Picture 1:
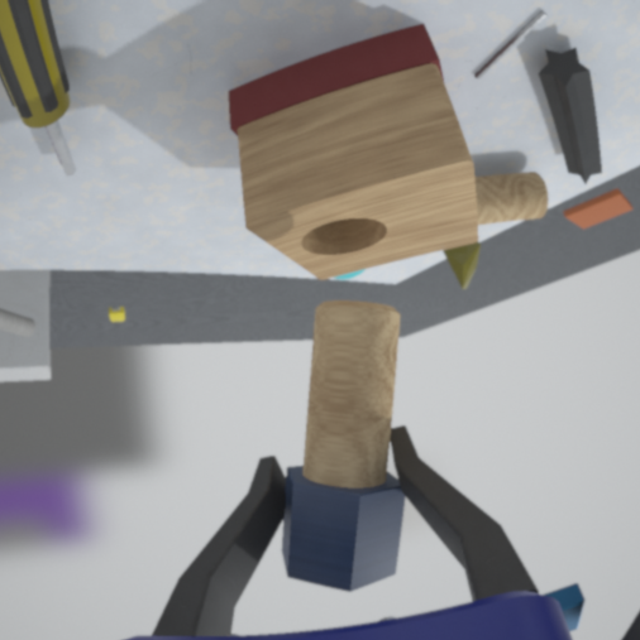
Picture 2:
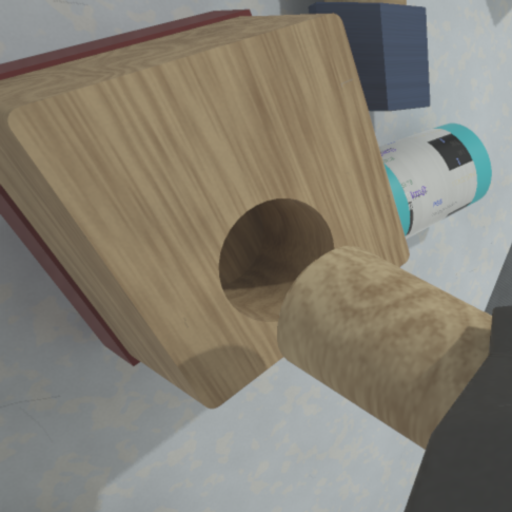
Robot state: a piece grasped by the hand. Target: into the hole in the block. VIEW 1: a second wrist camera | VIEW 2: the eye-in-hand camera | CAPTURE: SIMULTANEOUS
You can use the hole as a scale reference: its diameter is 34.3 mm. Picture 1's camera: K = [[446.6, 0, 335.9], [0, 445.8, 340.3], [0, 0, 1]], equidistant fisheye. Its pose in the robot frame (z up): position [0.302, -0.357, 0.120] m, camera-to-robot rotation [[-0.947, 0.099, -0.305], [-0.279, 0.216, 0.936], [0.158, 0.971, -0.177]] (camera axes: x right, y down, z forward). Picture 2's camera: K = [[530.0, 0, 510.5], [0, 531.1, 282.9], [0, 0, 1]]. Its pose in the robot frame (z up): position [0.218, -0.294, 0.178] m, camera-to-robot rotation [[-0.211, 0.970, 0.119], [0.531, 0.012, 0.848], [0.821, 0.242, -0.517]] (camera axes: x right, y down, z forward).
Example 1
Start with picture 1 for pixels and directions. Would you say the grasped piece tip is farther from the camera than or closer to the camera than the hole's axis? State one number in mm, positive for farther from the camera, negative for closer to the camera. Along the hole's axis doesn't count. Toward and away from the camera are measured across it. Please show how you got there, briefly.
Picture 1: leading end at (358, 306), hole at (344, 237)
Picture 2: leading end at (324, 302), hole at (282, 261)
Let g be the gap along the axis, d the offset away from picture 1's camera, and s the offset to the right in picture 1
s ≈ 0.6 mm
In picture 1 it looks 24.6 mm out along the axis: 0.92 g + 0.39 d = 24.6
In picture 2 it looks 5.4 mm across the axis (down is positive): -0.6 d - 0.8 s = 5.4
Solving: g = 30.9 mm, d = -9.8 mm
Final answer: -9.8
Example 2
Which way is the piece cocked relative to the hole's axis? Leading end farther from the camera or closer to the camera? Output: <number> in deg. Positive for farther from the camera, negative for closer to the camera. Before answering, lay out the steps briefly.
If it were straight, the piece would be seen about 76° from end-on
It's seen about 82° from end-on
Its tail end leans 82 - 76 = 6° farther from the camera, so its leading end points closer to the camera
Final answer: -6
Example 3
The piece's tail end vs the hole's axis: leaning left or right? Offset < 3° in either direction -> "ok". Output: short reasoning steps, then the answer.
Leading end at (358, 306)
50 mm back along its center line: (346, 447)
If it were straight, that would be at (382, 448)
The difference has a component of 35.6 px left
At about 2.89 px/mm, that's 35.6 / 2.89 = 12.3 mm
Its tail end leans asin(12.3 / 50) = 14° that way, so its leading end points right
Final answer: Left
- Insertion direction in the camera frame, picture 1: [-0.16, -0.97, 0.18]
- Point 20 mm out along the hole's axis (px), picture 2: (329, 278)
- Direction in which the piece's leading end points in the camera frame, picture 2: [-0.85, -0.42, 0.32]
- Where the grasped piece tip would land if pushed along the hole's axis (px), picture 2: (248, 271)
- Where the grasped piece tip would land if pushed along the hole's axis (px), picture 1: (344, 227)
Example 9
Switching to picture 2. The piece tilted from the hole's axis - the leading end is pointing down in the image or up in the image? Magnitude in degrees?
Up, 7°
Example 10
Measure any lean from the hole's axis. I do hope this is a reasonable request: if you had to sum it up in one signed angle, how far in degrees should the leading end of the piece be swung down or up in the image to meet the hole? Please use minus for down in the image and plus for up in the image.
-7°
